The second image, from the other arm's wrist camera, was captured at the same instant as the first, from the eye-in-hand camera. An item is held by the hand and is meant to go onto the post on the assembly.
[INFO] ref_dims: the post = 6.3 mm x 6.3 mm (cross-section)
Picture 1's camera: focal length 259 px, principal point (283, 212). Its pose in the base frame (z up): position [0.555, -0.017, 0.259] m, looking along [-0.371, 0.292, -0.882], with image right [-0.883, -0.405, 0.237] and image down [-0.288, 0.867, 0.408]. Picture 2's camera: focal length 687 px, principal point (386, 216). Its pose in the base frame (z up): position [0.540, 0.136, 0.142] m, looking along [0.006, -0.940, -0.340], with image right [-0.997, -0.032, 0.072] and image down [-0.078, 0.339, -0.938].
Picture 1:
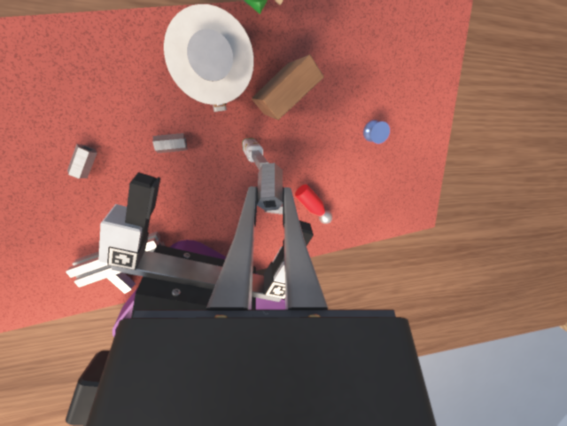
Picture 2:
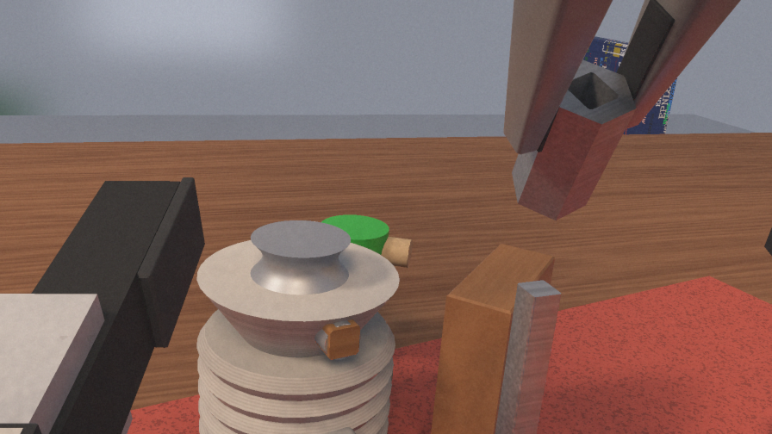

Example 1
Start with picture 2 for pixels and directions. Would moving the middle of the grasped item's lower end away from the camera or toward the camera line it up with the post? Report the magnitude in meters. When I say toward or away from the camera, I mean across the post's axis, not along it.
0.002 m toward
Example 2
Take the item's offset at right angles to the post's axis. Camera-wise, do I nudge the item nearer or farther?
nearer
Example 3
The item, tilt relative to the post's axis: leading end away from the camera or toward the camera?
away
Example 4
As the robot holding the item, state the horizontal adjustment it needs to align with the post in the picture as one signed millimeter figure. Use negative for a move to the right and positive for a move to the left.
-1 mm
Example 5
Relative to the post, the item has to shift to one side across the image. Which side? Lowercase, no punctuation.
right
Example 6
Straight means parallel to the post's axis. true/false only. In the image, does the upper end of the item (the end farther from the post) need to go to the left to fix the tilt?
true
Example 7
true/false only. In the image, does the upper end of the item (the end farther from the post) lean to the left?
false
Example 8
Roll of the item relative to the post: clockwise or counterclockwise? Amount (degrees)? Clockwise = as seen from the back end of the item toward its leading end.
13° counterclockwise
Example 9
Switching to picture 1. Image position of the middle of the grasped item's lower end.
(270, 170)
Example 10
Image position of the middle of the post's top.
(264, 167)
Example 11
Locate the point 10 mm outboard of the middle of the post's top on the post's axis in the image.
(267, 171)
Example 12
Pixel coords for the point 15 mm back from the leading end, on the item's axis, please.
(270, 189)
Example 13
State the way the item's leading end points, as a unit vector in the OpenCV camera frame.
[-0.02, -0.83, 0.56]
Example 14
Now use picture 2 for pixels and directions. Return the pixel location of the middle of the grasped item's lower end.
(547, 189)
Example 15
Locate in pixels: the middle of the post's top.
(539, 288)
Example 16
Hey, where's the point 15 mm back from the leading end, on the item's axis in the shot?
(571, 135)
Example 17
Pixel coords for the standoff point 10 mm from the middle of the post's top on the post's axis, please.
(546, 241)
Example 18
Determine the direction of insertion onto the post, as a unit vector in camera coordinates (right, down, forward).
[-0.07, 0.94, 0.34]
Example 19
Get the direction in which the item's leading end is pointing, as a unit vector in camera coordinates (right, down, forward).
[-0.09, 0.60, 0.80]
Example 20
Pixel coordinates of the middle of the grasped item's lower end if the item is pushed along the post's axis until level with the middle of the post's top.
(533, 282)
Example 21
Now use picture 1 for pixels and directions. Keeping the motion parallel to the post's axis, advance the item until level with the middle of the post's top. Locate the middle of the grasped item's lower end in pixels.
(264, 163)
